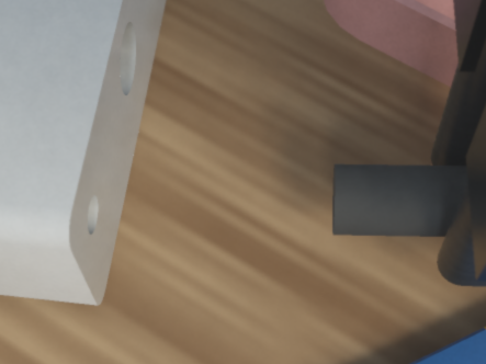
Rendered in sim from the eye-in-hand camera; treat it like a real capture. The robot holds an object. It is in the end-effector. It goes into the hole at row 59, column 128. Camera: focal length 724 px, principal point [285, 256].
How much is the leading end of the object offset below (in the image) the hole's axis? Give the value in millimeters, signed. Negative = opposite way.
+21
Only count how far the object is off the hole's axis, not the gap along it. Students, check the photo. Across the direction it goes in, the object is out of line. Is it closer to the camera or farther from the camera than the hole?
Closer
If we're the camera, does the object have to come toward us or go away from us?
away from us
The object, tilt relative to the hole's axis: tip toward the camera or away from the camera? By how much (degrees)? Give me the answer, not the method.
away, 2 deg
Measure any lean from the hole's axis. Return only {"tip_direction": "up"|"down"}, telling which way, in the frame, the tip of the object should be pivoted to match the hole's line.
{"tip_direction": "up"}
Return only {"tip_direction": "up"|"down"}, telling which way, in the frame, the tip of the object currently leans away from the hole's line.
{"tip_direction": "down"}
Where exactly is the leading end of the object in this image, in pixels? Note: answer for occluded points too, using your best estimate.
[333, 199]
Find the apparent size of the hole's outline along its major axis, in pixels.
74 px
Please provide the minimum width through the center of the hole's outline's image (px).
15 px
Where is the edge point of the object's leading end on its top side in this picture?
[334, 164]
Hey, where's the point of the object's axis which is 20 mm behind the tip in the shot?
[445, 201]
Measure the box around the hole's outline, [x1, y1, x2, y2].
[120, 21, 135, 95]
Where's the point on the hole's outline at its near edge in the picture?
[120, 55]
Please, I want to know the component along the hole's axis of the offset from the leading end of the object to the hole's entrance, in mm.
41 mm
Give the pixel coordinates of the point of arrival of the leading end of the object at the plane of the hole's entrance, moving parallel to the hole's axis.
[106, 173]
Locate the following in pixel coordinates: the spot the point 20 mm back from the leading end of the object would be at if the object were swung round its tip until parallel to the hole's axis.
[443, 212]
